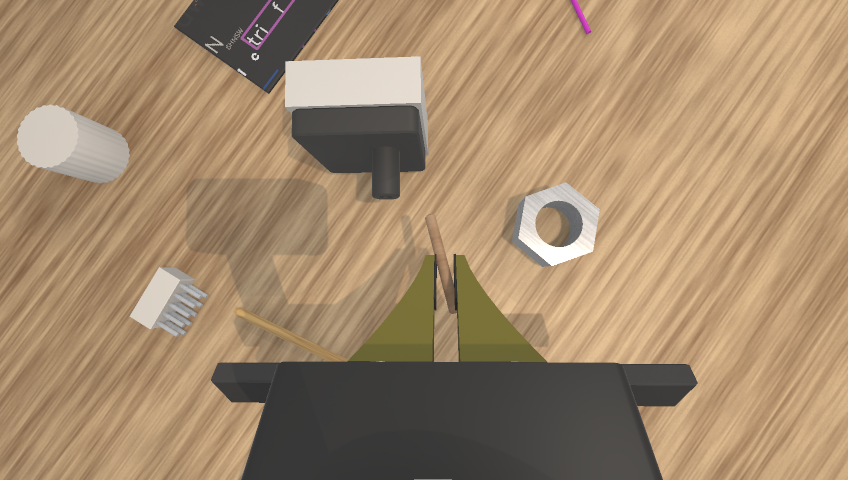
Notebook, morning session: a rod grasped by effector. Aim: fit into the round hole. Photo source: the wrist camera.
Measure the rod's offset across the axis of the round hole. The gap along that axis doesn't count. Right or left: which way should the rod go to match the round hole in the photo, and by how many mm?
Left, 17.0 mm
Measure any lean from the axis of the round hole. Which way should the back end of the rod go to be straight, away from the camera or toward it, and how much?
Away from the camera, 18.5 degrees.
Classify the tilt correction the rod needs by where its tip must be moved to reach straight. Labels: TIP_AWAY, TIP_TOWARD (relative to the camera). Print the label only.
TIP_TOWARD
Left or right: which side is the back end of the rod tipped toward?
Right
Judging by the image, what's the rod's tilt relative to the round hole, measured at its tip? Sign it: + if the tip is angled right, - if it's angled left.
-11.8°
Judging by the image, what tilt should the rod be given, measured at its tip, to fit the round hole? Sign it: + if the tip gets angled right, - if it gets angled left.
11.8°
